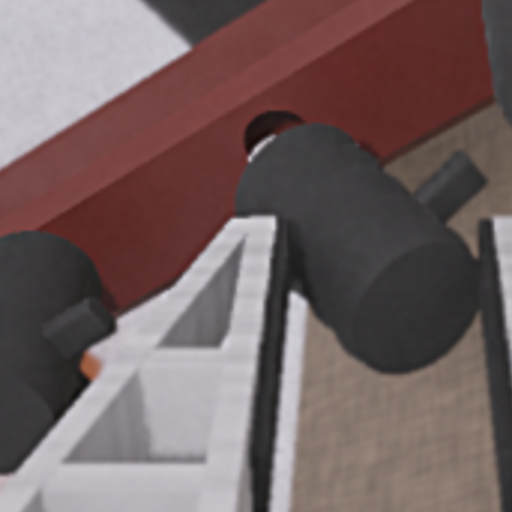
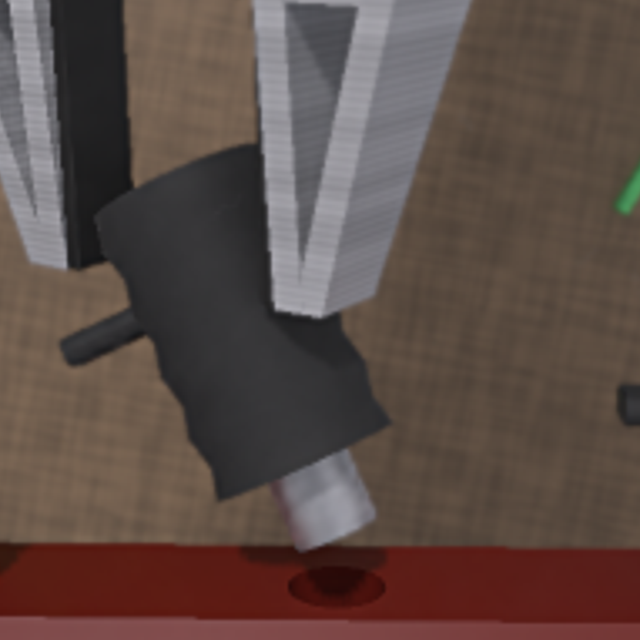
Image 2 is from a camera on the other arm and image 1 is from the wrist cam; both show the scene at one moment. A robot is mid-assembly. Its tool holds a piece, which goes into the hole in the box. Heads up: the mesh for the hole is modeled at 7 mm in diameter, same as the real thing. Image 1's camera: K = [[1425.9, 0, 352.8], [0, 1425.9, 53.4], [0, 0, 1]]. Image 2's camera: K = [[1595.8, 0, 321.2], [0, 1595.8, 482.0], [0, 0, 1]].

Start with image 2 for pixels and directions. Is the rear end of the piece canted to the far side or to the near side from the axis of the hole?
Far side
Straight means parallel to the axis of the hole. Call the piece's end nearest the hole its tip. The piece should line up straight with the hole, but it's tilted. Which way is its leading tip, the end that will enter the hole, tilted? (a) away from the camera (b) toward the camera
b
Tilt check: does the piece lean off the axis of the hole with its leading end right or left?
Right
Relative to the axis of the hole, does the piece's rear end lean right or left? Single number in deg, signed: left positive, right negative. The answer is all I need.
25
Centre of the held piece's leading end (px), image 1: (274, 162)
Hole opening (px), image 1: (278, 140)
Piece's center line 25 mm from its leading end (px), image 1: (409, 299)
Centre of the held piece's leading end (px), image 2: (337, 533)
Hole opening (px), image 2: (336, 586)
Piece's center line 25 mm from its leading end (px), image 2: (187, 202)
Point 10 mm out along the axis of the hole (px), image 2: (337, 453)
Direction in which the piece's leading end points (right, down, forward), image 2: [0.41, 0.91, 0.06]
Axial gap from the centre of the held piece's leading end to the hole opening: 4.1 mm
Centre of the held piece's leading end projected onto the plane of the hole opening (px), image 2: (337, 587)
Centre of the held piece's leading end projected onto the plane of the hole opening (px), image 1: (277, 140)
